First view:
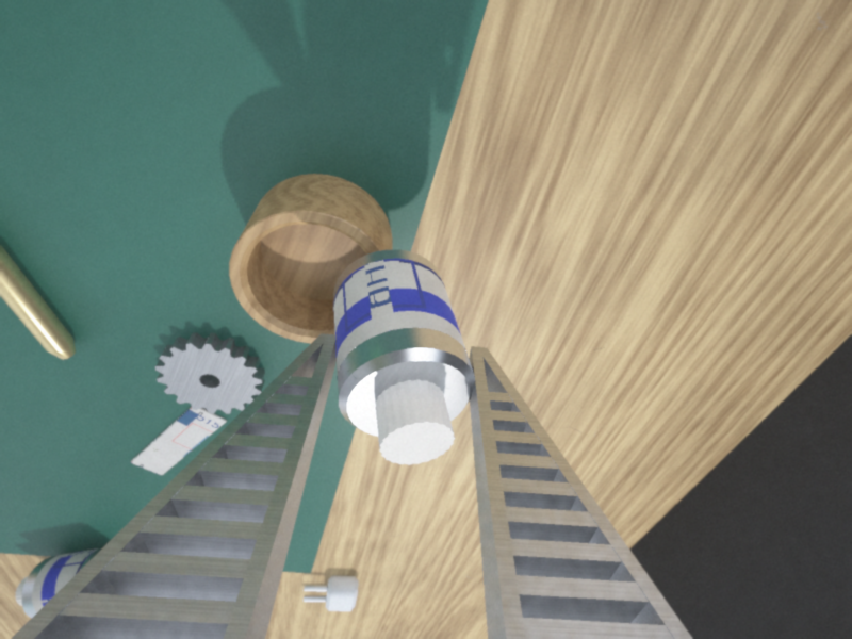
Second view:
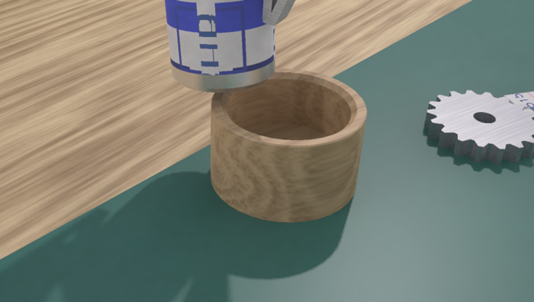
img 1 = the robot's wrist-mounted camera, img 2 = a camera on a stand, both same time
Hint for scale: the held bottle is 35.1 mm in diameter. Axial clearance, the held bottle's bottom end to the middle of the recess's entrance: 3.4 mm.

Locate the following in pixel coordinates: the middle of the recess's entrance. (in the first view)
[312, 284]
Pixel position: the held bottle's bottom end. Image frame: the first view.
[388, 291]
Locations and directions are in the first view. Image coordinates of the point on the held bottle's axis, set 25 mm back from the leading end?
[399, 347]
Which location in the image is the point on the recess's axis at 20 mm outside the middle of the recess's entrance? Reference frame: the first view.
[302, 323]
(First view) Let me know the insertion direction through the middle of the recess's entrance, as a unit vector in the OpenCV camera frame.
[-0.06, -0.61, 0.79]
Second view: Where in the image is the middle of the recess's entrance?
[289, 103]
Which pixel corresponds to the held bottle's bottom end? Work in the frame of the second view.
[224, 75]
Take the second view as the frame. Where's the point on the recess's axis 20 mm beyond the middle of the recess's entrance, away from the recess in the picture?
[293, 47]
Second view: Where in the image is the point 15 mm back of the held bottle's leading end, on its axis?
[221, 32]
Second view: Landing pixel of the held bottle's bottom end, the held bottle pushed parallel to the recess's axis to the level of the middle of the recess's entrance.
[224, 84]
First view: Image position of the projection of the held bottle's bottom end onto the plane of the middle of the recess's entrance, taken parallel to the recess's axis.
[389, 285]
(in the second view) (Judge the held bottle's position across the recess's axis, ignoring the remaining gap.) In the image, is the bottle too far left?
Yes
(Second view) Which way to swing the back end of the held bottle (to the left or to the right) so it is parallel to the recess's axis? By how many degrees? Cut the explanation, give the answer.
4.6 degrees right
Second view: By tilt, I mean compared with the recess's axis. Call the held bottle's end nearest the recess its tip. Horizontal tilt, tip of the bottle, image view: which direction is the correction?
Left
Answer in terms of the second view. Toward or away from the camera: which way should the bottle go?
Toward the camera
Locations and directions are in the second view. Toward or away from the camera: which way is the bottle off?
Away from the camera
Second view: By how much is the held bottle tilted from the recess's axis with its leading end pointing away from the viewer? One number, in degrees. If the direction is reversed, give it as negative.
-7.3
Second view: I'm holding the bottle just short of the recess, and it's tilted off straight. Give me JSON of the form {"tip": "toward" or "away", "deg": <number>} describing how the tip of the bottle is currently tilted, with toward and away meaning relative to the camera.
{"tip": "toward", "deg": 7.3}
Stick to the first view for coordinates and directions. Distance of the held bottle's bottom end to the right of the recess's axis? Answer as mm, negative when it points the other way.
24.3
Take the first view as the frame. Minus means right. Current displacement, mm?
-24.3 mm
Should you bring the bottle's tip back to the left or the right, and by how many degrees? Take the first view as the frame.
The right, 8.0°
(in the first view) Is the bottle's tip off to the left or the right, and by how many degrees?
The left, 8.0°
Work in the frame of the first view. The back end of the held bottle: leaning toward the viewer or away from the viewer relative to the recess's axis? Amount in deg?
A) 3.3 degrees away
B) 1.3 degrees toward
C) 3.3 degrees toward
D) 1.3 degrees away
A
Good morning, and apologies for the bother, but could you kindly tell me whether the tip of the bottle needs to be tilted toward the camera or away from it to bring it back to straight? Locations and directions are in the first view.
Away
